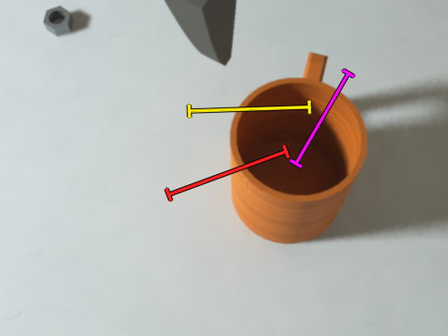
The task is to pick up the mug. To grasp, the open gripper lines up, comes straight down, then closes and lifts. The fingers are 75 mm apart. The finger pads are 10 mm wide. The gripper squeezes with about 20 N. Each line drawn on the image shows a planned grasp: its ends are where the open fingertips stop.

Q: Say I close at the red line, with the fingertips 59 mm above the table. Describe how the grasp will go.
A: It's held firmly, and lifts cleanly.
